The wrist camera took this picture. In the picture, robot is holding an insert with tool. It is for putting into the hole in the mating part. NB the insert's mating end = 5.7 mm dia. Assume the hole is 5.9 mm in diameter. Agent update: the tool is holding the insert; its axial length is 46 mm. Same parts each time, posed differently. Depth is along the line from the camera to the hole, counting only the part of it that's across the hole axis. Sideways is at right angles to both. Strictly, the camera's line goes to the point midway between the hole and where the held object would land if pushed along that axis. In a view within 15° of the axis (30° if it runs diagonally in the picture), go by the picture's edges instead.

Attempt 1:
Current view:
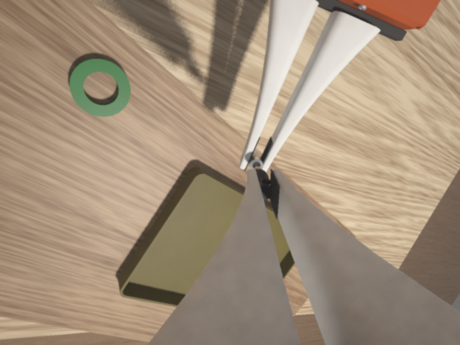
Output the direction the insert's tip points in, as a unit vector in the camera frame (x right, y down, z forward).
[0.02, -0.29, 0.96]
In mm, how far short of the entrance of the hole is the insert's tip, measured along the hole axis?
Unclear from this far: roughly 0 to 15 mm. A closer look would help.

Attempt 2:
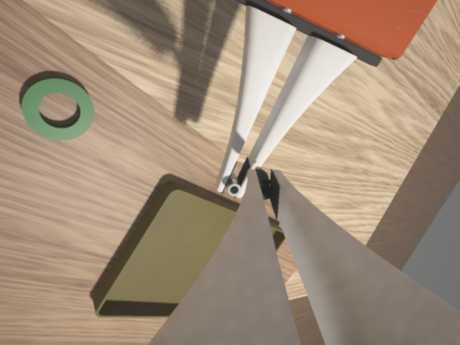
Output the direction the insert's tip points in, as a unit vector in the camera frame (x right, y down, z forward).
[0.02, -0.29, 0.96]
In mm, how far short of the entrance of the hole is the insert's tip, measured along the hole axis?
2.3 mm

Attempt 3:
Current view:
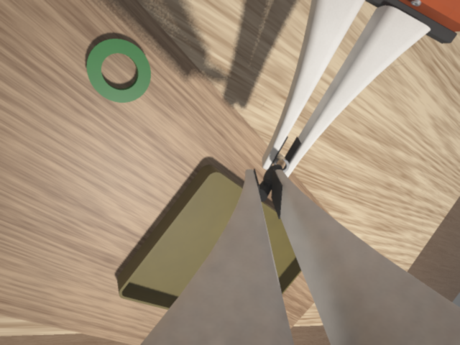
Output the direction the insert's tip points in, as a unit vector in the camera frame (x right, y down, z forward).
[0.42, -0.42, 0.81]
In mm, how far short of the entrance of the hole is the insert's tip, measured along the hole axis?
1.3 mm

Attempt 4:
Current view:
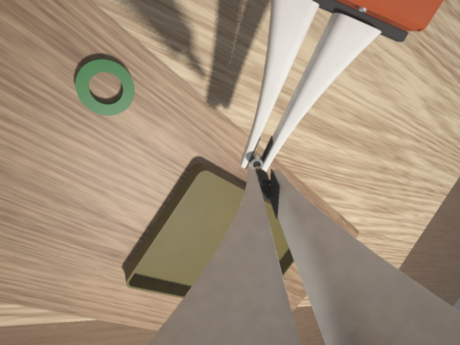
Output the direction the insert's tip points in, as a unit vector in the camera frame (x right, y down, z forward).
[0.02, -0.29, 0.96]
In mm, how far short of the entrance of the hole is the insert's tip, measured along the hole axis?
Unclear from this far: roughly 0 to 19 mm. A closer look would help.

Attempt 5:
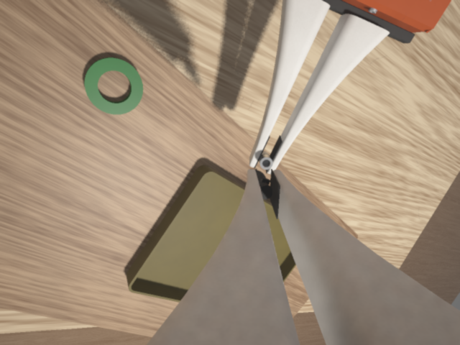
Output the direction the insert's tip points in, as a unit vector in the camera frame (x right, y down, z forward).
[-0.07, -0.25, 0.96]
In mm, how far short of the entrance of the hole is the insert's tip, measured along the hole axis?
Unclear from this far: roughly 0 to 21 mm. A closer look would help.

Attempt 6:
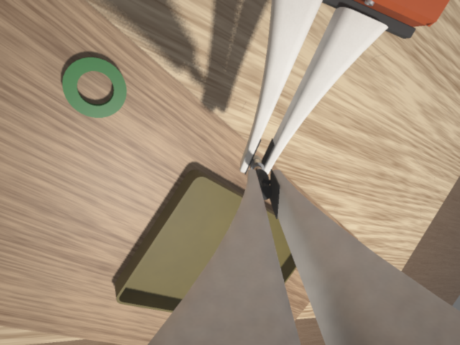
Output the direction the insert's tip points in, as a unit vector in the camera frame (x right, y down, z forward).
[0.02, -0.29, 0.96]
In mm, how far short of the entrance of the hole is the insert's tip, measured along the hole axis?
2.6 mm

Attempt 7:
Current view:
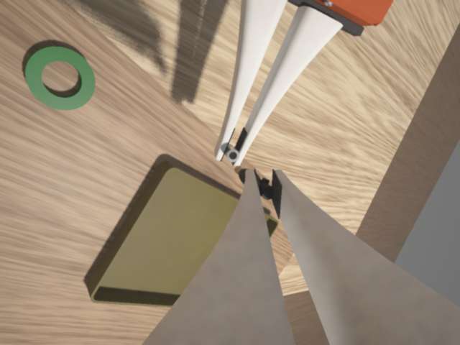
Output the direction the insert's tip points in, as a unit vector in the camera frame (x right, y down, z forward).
[-0.34, -0.30, 0.89]
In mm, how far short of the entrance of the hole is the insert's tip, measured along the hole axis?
Unclear from this far: roughly 1 to 23 mm. A closer look would help.

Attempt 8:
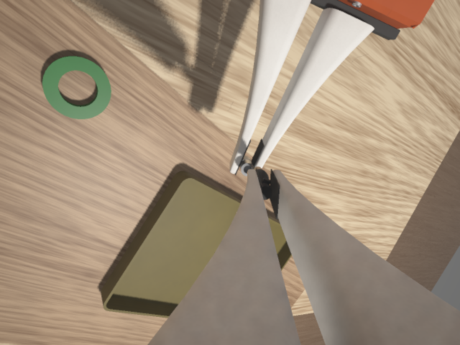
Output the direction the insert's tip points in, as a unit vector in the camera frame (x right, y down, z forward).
[0.02, -0.29, 0.96]
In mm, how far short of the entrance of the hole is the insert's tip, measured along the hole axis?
1.5 mm
